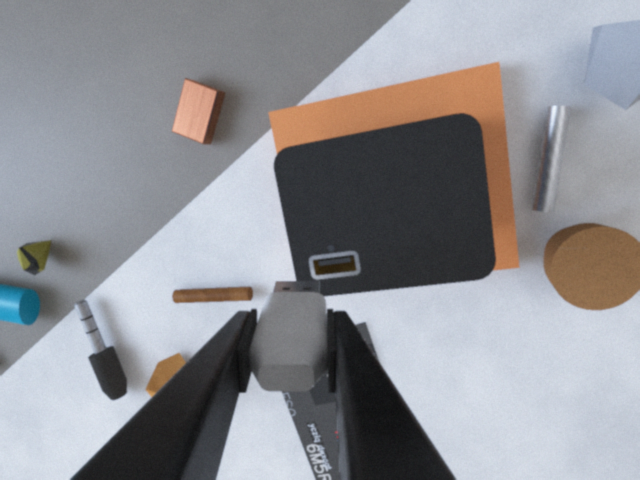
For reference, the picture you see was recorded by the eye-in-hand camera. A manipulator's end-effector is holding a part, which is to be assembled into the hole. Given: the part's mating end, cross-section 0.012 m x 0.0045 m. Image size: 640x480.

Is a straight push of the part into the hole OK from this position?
No. Swing the part's rear end 12° left and 3° up in the image, pivoting on its tip. Turn it 11° counterclockwise, as seen from its rear end. Move the part 8.0 mm right and 3.6 mm up in the image. Then guide it straight in.

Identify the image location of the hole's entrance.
(334,265)

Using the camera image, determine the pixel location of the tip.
(297,288)

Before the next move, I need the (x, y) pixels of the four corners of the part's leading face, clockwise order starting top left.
(275,280), (320,280), (320,295), (275,295)

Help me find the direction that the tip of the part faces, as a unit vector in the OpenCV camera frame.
[0.00, -0.28, 0.96]

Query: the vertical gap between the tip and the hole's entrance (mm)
11.5 mm

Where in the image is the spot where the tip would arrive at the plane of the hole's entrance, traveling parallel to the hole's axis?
(307,275)
